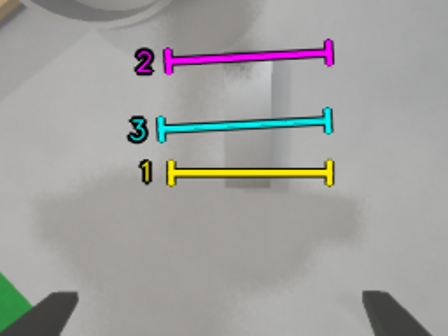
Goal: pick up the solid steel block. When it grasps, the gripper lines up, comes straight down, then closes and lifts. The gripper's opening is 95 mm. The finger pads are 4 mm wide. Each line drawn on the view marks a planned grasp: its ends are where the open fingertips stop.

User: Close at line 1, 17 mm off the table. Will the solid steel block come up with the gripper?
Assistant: No
